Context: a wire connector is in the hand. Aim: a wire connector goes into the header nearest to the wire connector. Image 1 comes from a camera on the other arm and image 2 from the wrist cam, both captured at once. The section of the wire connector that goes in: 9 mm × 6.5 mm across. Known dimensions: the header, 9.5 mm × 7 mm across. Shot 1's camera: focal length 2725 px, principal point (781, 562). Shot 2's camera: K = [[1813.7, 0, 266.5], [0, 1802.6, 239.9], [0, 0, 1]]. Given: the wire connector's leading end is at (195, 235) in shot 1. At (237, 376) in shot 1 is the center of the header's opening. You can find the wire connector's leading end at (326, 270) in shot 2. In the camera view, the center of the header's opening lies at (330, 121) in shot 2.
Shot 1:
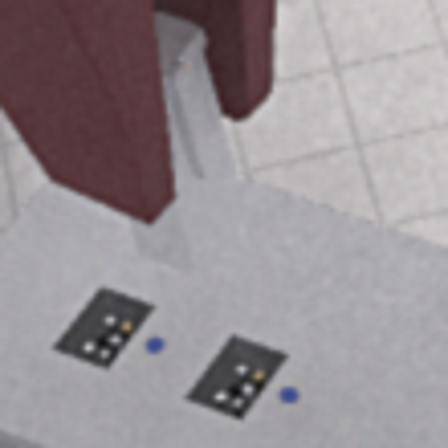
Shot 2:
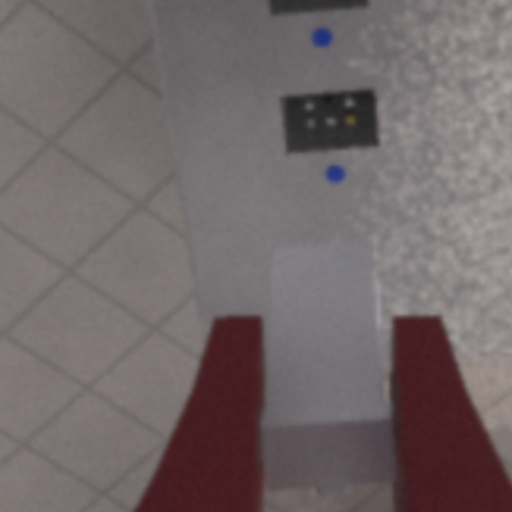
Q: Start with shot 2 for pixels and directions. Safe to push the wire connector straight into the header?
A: Not yet. Shift the wire connector 0.9 mm right and 1.1 mm towards the camera. Then push it straight in.

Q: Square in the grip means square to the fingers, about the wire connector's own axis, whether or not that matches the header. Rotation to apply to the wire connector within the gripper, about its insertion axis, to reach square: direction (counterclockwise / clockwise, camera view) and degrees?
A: clockwise, 5°

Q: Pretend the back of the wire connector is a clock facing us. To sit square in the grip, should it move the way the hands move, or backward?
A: It should move the way the hands move, 5°.

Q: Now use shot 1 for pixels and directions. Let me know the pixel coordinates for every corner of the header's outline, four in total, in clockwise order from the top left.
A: (232, 333), (290, 354), (241, 421), (183, 399)

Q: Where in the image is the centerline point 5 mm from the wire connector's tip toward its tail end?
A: (184, 200)

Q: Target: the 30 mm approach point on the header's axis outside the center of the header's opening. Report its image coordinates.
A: (175, 174)

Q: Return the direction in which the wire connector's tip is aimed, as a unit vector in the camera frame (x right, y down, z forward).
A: [0.03, 0.56, 0.82]

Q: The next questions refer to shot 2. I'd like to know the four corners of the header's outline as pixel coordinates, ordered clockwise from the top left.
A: (279, 96), (375, 88), (380, 146), (286, 154)

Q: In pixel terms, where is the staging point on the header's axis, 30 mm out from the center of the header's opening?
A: (338, 310)

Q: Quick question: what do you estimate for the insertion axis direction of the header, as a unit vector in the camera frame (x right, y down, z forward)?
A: [0.01, -0.60, 0.80]

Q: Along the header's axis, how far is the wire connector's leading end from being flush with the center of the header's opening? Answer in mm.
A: 22.9 mm

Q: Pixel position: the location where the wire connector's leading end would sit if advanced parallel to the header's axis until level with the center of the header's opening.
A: (321, 131)

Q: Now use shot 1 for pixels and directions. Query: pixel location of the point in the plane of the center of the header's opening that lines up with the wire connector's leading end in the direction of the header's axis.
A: (240, 386)
